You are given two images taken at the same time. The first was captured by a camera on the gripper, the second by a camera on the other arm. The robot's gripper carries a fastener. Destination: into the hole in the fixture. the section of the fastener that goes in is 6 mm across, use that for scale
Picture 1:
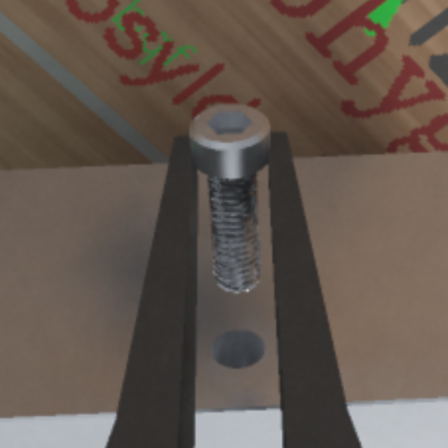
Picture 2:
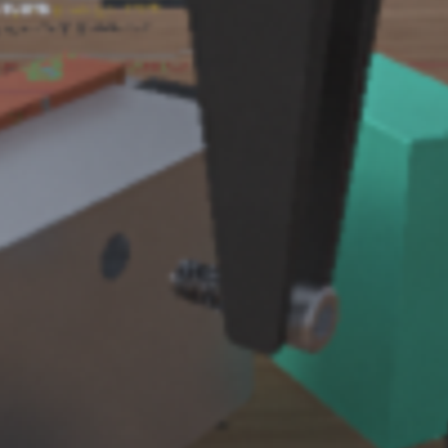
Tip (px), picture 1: (237, 277)
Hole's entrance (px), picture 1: (238, 348)
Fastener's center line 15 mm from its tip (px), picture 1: (232, 181)
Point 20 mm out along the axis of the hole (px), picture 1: (231, 229)
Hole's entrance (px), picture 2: (115, 257)
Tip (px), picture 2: (182, 278)
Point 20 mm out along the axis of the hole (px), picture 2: (228, 292)
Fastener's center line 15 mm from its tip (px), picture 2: (272, 305)
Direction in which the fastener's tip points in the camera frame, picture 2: [-0.81, -0.19, 0.56]
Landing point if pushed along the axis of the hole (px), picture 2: (113, 256)
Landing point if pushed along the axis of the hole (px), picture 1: (242, 350)
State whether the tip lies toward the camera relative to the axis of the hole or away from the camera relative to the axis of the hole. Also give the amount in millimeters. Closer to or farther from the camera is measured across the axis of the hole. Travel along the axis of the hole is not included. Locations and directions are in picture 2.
0.6 mm toward
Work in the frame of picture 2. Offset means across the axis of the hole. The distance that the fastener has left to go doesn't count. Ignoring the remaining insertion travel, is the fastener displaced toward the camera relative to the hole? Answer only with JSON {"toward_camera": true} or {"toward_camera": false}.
{"toward_camera": true}
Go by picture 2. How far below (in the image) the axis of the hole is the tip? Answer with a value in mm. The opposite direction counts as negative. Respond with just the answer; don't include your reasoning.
0.0
